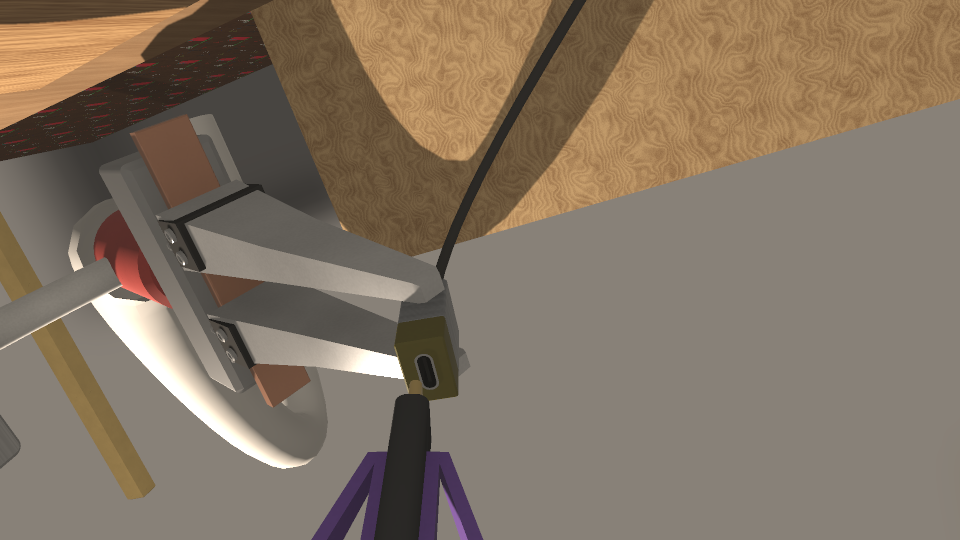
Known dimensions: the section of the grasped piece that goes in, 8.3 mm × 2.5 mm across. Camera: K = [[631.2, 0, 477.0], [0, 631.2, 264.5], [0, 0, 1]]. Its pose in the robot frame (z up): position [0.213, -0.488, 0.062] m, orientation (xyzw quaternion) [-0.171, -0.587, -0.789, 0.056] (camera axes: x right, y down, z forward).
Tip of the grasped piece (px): (416, 394)
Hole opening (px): (426, 372)
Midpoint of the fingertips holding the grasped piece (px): (409, 459)
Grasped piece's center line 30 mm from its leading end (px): (401, 523)
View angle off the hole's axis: 39 degrees
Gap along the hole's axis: 7 mm
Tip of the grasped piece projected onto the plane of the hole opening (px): (418, 373)
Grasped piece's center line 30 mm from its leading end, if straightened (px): (404, 517)
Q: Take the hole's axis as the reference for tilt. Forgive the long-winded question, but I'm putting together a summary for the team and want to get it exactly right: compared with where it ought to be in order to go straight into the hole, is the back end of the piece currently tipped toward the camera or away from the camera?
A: Away
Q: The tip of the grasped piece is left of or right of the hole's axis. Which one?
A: Left
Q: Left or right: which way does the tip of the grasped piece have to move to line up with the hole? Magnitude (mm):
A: Right, 2 mm
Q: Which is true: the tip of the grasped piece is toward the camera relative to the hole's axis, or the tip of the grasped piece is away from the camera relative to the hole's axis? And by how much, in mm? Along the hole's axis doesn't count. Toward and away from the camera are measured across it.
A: 0 mm
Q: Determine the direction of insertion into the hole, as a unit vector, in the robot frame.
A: [0.05, 0.97, -0.23]
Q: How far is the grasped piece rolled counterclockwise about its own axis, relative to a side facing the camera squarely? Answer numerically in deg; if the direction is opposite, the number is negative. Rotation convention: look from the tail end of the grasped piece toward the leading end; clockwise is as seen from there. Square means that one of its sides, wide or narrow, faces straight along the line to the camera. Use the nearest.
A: 8
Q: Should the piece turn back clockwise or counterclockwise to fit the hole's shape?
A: counterclockwise
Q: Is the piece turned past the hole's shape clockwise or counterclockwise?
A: clockwise
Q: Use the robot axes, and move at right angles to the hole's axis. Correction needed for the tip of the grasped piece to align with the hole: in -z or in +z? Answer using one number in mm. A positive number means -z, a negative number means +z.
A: 0
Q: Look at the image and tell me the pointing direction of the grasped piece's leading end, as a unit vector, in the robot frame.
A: [0.02, 0.96, -0.27]
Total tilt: 3 degrees
